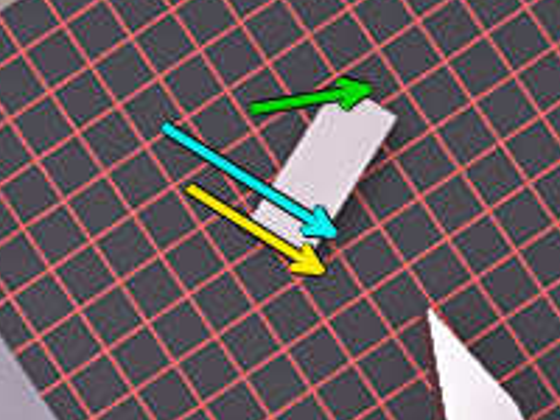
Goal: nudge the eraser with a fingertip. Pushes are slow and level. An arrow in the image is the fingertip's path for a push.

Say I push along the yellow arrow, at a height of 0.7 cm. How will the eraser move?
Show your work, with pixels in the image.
The push goes from (191, 189) to (319, 269).
In the image, it goes mostly right.
The center of mass is at (320, 174).
The push's line passes below the center of mass.
Pushing right, below the center of mass, turns it counterclockwise.
Answer: It slides, and turns counterclockwise by about 40° (seen from above).
